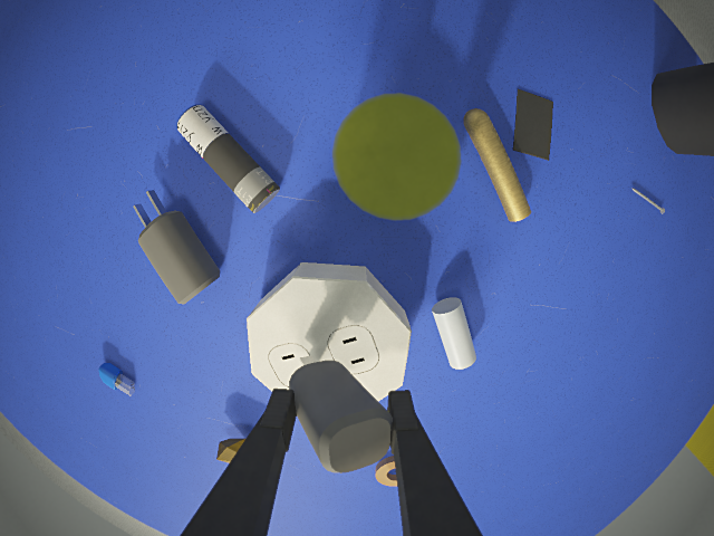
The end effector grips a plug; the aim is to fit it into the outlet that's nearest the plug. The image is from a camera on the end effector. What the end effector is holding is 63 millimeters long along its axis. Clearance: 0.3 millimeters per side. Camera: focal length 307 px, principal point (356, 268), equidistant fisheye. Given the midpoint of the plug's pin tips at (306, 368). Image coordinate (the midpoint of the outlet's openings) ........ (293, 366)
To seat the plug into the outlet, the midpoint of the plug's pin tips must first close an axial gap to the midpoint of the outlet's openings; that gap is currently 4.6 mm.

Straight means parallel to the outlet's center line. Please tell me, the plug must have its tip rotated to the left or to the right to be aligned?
To the right.
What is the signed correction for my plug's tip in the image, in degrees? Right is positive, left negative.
22°
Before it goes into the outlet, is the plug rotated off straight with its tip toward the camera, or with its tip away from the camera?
It's rotated with its tip away from the camera.
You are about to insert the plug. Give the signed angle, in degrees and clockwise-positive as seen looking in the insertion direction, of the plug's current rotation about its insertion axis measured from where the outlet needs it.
+19°
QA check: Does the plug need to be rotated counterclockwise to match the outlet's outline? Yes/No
Yes
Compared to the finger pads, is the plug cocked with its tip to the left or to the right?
Left
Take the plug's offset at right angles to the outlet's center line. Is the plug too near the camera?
Yes
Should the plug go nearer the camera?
No
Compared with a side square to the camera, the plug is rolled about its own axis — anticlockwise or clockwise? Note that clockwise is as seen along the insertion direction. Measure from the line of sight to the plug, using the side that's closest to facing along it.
Clockwise
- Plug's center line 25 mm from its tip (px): (322, 393)
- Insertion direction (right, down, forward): [0.00, -0.28, 0.96]
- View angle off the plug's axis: 31°
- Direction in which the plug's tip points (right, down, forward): [-0.42, -0.15, 0.89]
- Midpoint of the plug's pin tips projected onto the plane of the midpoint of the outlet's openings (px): (307, 363)
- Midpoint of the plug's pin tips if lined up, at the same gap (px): (291, 371)
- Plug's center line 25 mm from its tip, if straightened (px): (298, 400)
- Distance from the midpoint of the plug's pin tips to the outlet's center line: 8.3 mm
